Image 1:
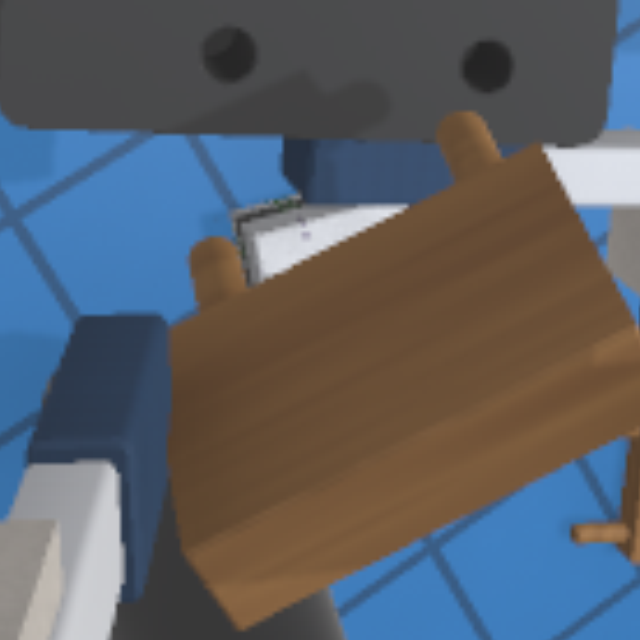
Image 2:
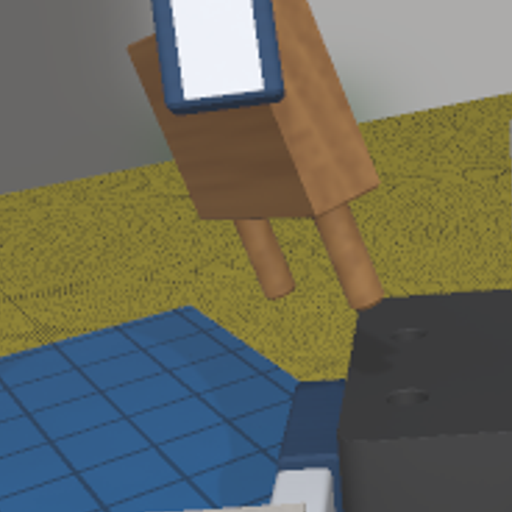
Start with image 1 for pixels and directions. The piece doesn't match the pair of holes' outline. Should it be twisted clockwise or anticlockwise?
clockwise
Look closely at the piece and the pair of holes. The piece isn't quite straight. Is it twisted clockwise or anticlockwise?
anticlockwise
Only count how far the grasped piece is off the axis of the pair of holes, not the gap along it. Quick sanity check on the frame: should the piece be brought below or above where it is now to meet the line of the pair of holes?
Above
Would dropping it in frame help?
No
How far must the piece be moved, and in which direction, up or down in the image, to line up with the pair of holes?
10 mm up
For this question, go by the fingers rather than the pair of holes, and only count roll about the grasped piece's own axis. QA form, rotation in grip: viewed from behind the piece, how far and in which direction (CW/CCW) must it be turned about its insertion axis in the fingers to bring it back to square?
23° CW
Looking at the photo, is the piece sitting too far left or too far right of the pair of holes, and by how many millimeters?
Too far left, 4 mm
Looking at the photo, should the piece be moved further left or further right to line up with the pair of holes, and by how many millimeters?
Further right, 4 mm
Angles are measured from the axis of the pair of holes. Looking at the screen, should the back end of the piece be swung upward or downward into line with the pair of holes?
upward
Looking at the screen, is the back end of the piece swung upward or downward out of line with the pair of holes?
downward
